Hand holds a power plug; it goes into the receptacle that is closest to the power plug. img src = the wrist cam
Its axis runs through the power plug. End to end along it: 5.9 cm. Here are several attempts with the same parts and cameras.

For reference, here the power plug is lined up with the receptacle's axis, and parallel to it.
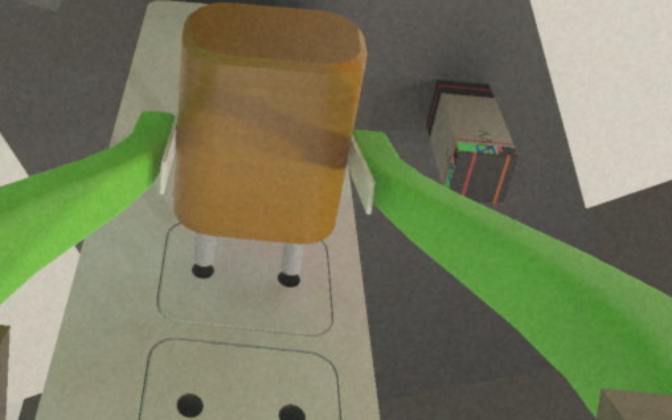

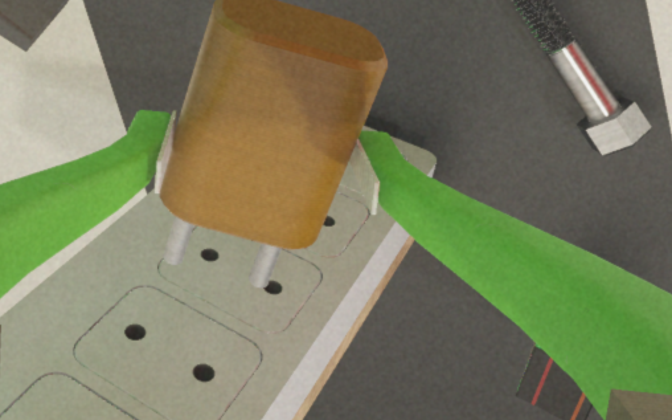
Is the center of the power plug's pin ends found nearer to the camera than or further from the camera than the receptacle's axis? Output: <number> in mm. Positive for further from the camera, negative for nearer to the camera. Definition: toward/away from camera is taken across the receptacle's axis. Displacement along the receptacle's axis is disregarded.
-0.6
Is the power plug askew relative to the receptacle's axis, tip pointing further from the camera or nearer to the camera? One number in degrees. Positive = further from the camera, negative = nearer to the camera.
-3
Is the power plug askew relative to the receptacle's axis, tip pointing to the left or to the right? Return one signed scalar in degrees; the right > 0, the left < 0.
-9
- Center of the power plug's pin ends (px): (214, 270)
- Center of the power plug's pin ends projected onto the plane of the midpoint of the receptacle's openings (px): (202, 359)
